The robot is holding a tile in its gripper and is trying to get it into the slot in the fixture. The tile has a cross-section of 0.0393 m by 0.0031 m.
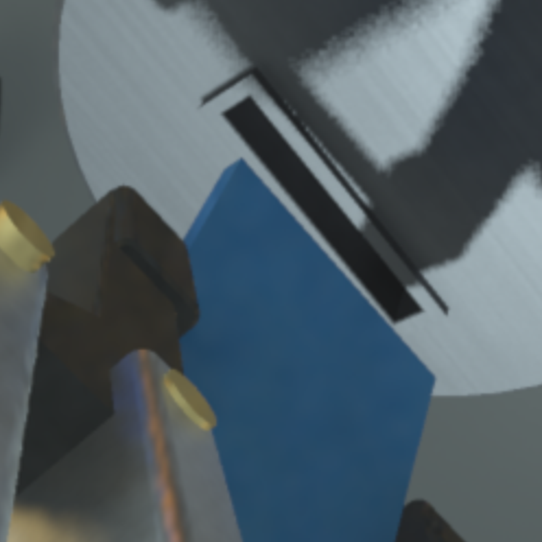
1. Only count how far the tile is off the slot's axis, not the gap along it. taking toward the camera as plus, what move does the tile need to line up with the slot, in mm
-5 mm
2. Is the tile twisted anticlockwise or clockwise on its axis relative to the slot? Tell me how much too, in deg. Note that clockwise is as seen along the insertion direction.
Anticlockwise, 2.8°
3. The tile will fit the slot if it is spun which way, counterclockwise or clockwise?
clockwise
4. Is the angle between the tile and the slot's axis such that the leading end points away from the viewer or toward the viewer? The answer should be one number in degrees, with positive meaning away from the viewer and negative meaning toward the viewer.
0.6
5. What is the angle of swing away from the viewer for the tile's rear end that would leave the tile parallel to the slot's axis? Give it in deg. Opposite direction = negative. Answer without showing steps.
0.6
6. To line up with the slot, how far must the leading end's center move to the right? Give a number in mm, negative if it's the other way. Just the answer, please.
-4
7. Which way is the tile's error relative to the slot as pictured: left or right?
Right
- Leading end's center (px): [332, 274]
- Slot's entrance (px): [324, 214]
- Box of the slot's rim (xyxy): [221, 96, 423, 323]
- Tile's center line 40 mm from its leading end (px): [245, 494]
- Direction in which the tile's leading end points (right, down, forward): [0.36, -0.56, 0.75]
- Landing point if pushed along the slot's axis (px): [362, 195]
